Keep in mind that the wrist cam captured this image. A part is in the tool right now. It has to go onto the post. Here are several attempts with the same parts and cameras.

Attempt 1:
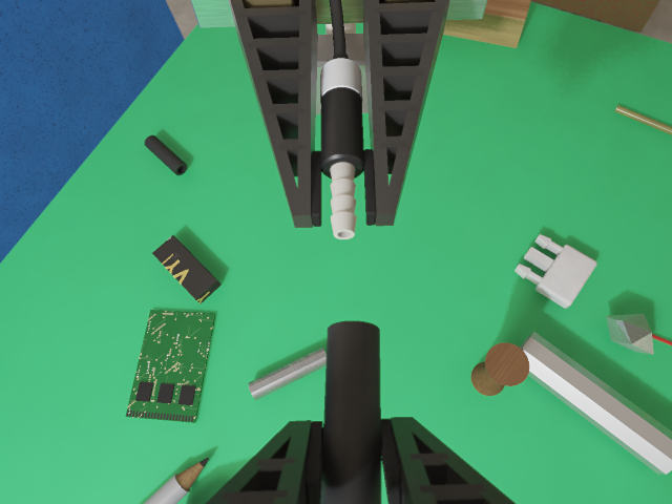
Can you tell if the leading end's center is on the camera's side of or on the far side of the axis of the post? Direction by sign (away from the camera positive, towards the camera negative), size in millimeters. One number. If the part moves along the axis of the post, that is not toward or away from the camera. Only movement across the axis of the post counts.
-1

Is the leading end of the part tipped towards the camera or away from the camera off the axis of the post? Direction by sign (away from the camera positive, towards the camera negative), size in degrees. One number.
0

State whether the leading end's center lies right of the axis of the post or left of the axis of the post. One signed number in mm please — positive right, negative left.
2

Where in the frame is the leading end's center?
(353, 328)

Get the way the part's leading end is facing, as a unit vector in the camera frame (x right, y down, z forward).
[0.03, -0.90, 0.44]

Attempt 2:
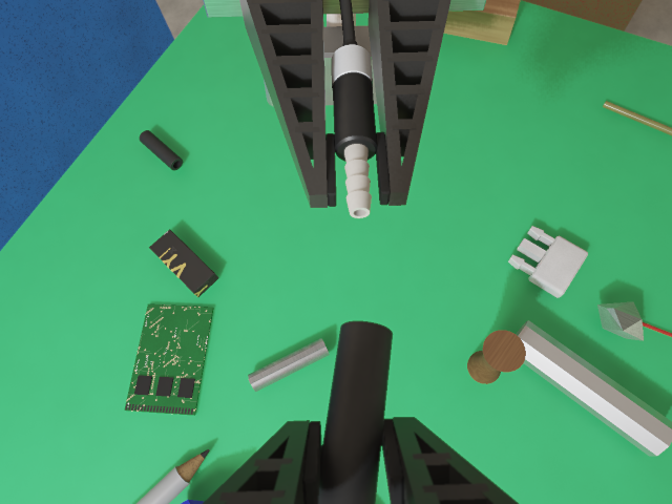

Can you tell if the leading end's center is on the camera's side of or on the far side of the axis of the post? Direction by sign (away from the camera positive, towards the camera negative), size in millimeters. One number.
-2

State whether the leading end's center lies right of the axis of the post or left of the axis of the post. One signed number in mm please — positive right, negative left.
0

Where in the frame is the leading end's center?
(366, 329)

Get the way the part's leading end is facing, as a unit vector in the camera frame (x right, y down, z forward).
[0.15, -0.89, 0.43]

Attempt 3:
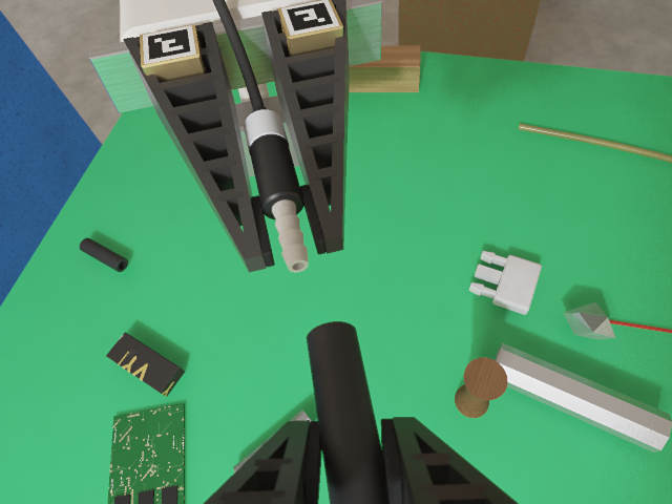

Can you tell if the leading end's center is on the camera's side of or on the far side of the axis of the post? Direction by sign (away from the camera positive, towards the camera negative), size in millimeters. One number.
2

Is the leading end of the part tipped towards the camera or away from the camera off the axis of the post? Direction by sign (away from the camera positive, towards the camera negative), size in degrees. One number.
4

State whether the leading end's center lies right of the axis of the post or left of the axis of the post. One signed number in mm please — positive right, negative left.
3

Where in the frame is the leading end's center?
(331, 334)

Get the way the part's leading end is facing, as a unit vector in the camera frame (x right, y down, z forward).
[-0.17, -0.78, 0.61]

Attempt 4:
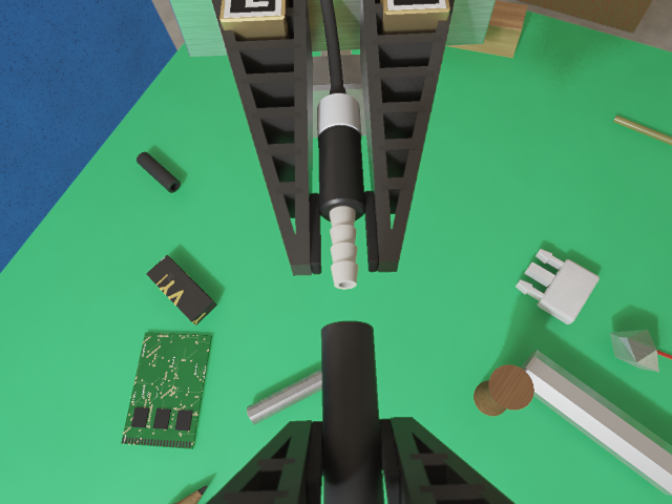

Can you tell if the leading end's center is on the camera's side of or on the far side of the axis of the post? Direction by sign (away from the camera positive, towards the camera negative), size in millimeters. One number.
0

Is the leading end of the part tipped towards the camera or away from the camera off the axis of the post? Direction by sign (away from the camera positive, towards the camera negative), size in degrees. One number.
0

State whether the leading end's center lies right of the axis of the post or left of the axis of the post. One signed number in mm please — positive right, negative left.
0

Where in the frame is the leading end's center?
(347, 328)

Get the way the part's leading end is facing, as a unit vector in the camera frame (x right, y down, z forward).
[-0.03, -0.90, 0.44]

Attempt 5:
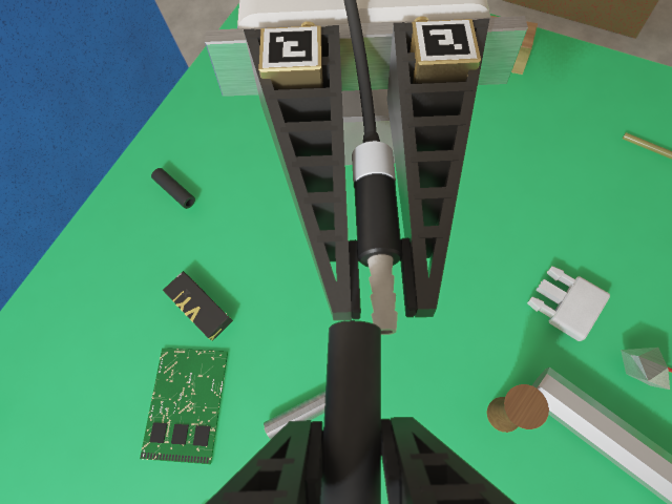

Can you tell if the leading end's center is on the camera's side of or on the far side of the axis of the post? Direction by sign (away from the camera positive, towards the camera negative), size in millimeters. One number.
-10

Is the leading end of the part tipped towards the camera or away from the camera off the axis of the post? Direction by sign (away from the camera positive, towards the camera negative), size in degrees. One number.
1

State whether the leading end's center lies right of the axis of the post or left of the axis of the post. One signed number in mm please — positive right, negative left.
-7

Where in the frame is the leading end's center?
(354, 328)

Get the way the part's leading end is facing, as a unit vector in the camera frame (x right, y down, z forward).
[0.04, -0.89, 0.45]

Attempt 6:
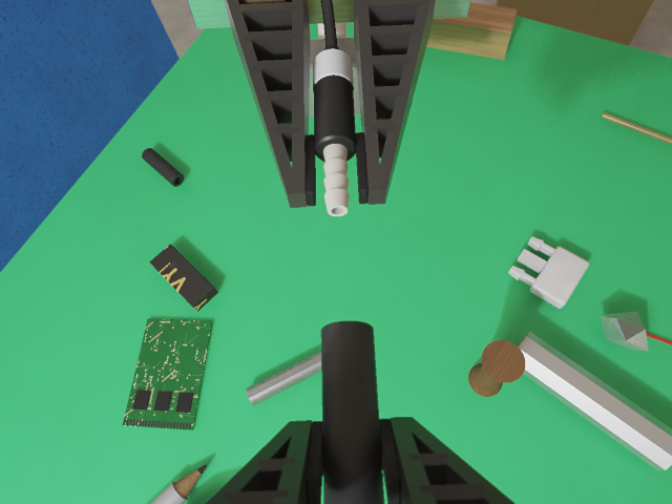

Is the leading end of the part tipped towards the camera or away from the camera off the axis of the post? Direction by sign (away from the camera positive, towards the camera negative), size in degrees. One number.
-2

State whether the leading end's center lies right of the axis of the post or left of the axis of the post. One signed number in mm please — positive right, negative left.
1

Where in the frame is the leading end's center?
(347, 328)

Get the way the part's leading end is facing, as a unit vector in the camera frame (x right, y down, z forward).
[-0.03, -0.90, 0.44]
